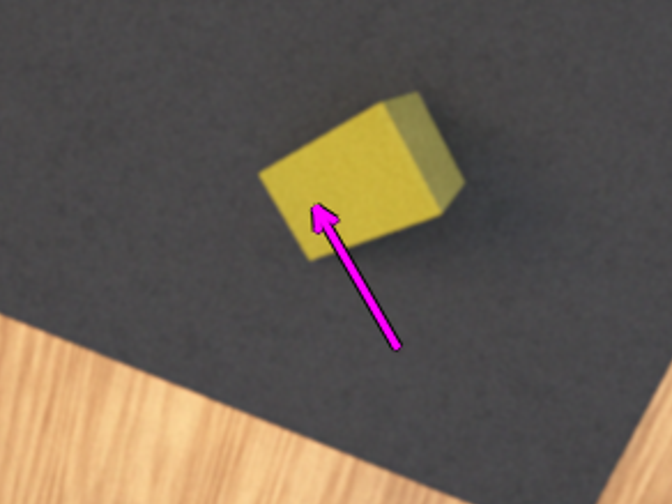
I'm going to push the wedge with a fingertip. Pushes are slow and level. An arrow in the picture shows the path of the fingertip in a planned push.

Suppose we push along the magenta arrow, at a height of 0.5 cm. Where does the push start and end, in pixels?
From [396, 346] to [317, 209]

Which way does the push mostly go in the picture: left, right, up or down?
up

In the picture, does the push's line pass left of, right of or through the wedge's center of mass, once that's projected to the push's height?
Left of it

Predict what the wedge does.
It slides, and turns clockwise by about 40° (seen from above).
